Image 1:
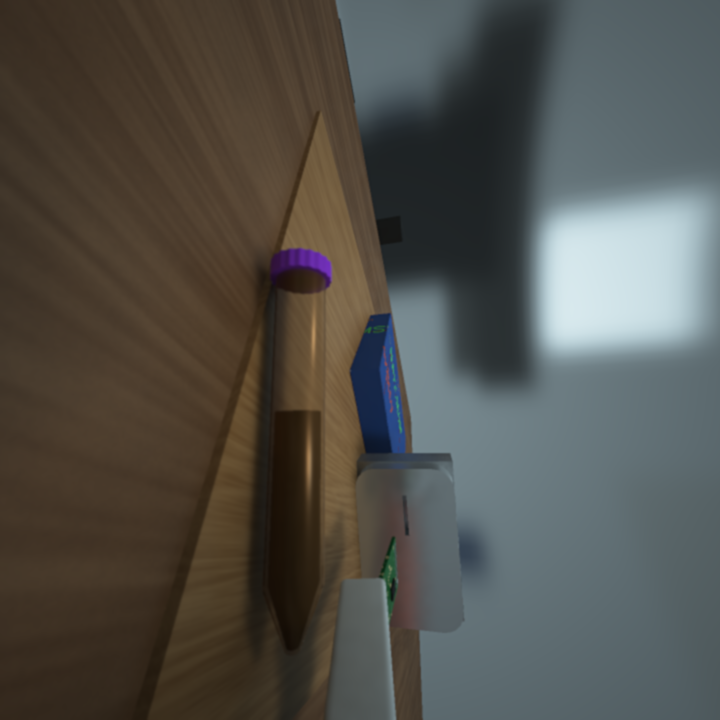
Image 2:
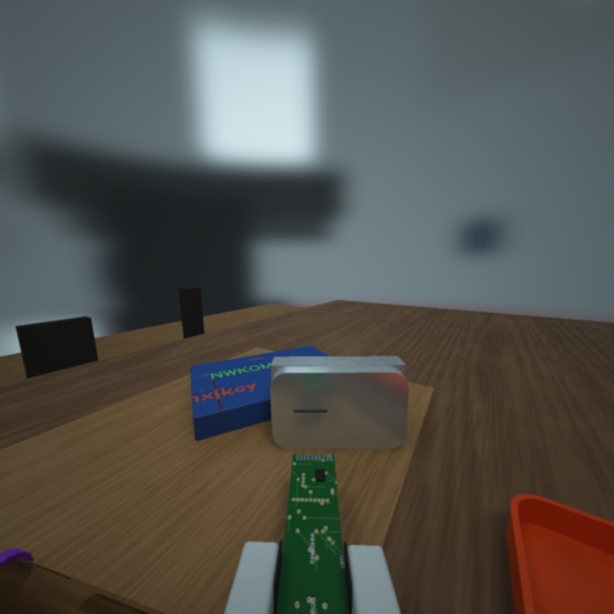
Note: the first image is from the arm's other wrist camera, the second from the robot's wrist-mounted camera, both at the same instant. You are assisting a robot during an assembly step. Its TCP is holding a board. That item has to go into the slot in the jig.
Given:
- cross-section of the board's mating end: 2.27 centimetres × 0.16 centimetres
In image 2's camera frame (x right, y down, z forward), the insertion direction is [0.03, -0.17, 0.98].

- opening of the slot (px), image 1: x=405, y=515
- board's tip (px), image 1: x=395, y=560
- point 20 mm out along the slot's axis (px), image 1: x=403, y=535
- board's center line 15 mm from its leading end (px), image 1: x=388, y=584
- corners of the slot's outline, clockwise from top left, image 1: x=402, y=495, x=406, y=495, x=409, y=535, x=405, y=535
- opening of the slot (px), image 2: x=310, y=411
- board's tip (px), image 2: x=313, y=455
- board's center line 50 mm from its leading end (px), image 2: x=312, y=569
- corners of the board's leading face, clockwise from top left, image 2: x=292, y=453, x=334, y=454, x=334, y=457, x=292, y=456
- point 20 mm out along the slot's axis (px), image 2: x=310, y=430
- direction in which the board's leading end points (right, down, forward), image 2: [0.03, -0.26, 0.97]
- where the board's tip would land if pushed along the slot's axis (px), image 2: x=313, y=415
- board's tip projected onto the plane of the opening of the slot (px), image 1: x=400, y=518
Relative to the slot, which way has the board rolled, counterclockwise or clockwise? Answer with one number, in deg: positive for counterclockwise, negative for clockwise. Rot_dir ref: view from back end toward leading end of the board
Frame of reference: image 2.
-1.0
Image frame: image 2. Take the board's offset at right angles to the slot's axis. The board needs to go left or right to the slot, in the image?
Left
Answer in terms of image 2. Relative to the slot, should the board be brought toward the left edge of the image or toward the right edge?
It should be brought toward the left edge.
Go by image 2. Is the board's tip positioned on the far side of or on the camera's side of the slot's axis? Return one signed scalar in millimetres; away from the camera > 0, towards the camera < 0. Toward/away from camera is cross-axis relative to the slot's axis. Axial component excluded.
2.9
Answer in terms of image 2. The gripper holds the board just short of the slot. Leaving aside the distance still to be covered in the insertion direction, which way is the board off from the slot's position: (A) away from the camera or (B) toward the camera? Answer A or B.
A
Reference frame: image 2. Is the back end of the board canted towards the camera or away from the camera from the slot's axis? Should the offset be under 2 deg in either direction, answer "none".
away
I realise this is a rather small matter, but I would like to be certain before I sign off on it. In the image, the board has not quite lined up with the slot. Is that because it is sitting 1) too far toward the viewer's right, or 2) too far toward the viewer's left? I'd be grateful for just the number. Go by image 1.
2
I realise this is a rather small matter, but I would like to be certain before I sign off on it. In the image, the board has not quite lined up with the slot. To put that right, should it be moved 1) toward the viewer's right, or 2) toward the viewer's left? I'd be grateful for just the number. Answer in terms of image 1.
1
